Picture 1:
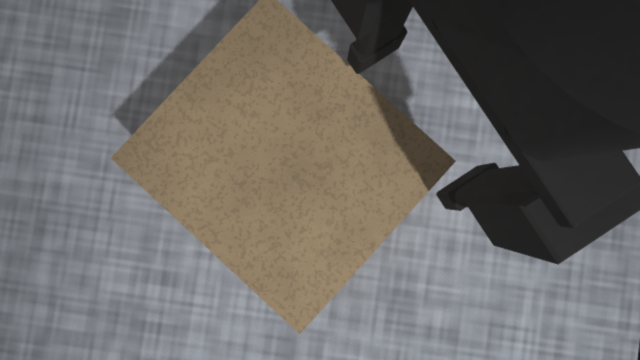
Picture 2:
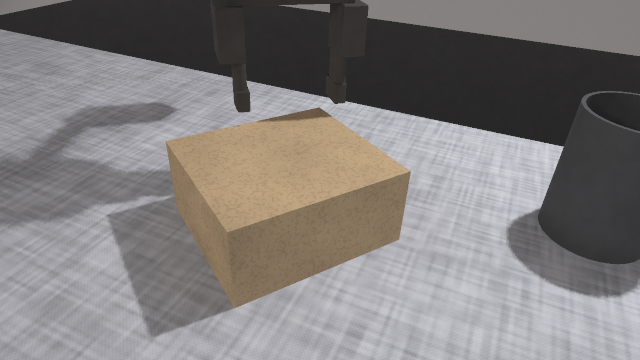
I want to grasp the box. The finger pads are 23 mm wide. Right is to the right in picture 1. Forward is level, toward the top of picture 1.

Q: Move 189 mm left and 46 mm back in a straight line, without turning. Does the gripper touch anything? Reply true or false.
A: false
